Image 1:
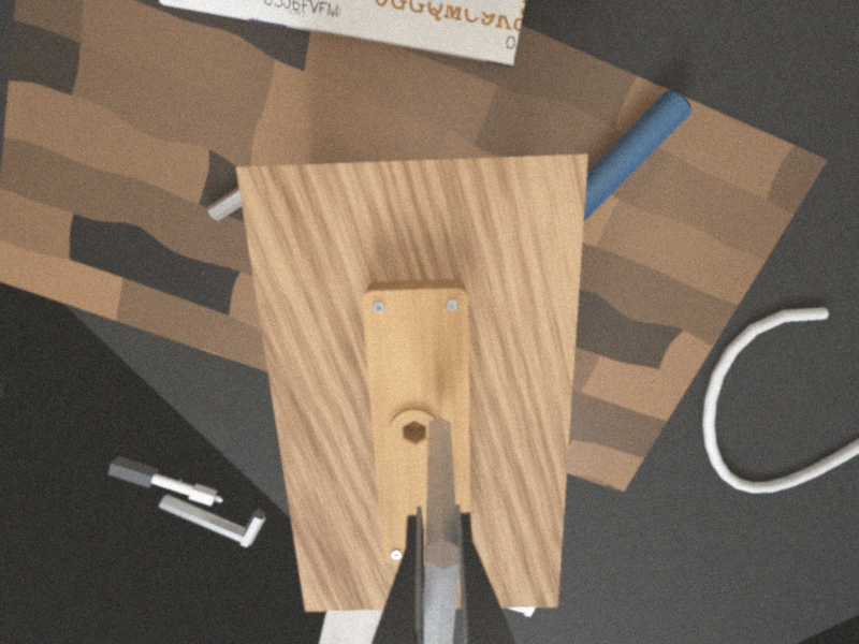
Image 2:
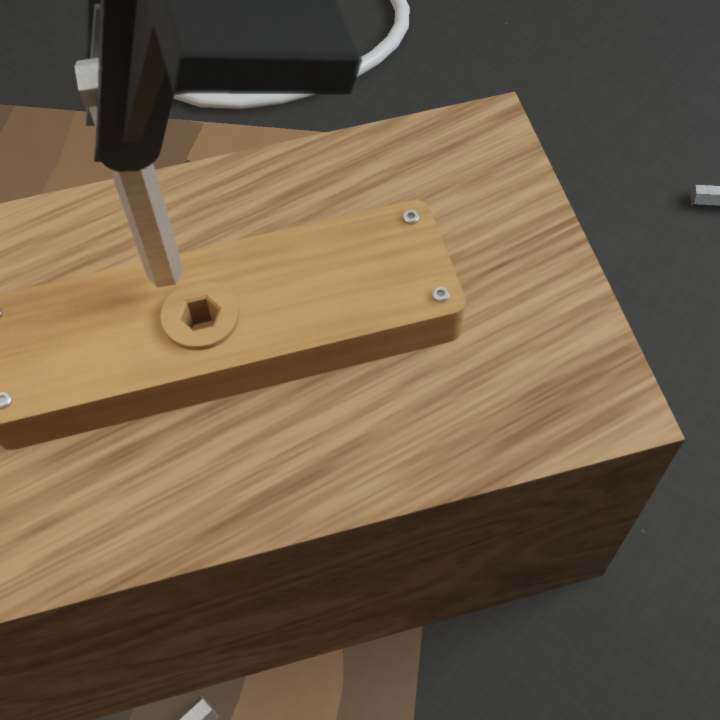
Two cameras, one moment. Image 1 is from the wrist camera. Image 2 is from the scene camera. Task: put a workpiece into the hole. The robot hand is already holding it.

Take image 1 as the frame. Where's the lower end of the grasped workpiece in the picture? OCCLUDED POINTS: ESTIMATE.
(439, 426)

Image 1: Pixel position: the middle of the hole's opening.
(414, 432)

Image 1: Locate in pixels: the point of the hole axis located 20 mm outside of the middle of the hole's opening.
(412, 466)

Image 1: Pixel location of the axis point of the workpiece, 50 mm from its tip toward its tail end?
(441, 533)

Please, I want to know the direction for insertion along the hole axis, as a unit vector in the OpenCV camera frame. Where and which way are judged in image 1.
[0.01, -0.32, 0.95]

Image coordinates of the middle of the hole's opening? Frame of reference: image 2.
(199, 313)

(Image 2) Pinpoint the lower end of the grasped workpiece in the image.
(165, 274)

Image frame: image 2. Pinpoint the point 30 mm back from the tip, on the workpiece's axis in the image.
(139, 191)

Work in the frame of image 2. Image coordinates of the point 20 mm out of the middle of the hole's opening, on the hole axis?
(185, 263)

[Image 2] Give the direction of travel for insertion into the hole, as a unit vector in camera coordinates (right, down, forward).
[0.01, 0.51, 0.86]

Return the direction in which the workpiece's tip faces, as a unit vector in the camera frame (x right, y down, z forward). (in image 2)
[0.01, 0.51, 0.86]

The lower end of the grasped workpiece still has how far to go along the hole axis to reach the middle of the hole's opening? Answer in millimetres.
5.5 mm

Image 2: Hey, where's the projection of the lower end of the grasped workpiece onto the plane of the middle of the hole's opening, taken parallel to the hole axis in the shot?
(169, 287)

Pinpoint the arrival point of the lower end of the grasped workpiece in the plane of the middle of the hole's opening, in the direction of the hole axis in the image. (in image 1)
(439, 418)

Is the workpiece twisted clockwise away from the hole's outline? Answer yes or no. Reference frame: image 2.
Yes

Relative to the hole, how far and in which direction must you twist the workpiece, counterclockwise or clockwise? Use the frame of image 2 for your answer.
Twist it 5° counterclockwise.

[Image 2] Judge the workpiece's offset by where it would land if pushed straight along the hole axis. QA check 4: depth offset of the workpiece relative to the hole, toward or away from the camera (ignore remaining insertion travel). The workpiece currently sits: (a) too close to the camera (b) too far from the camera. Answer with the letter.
b

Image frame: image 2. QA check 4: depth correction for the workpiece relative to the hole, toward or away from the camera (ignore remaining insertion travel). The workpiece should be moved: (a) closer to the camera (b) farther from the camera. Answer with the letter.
a

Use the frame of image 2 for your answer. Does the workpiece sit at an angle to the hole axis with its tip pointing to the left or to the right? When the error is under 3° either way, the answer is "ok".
ok

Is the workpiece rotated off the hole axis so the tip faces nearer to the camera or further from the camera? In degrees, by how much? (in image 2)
0°

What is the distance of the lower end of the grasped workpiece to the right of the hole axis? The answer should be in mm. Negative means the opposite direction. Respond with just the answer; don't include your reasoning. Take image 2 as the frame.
-4.9

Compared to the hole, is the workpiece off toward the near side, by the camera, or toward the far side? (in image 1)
Toward the near side, 6.0 mm.

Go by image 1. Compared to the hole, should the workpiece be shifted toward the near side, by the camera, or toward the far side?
Toward the far side, 6.0 mm.
